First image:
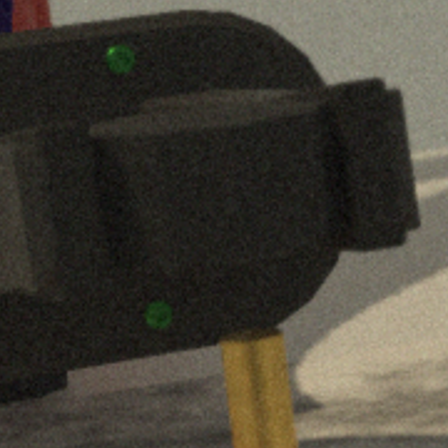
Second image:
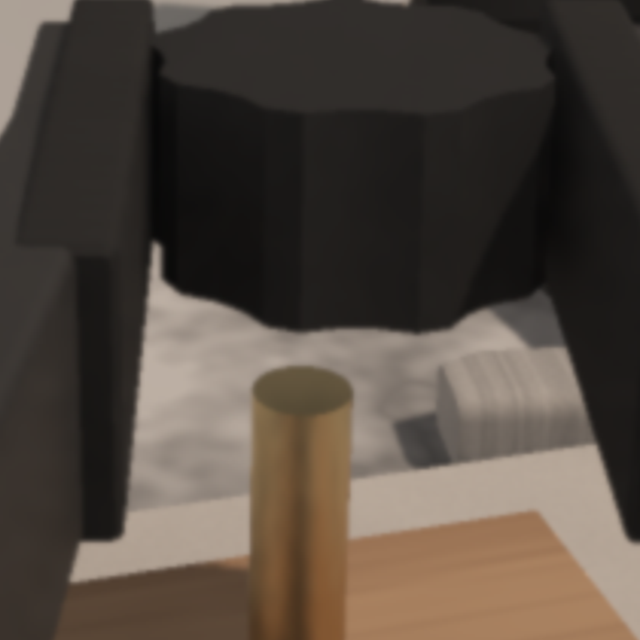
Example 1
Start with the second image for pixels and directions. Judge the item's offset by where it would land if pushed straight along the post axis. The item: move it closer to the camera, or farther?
Closer

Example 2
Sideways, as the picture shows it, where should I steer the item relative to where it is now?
Further left

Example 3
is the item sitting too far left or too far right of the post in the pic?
too far right
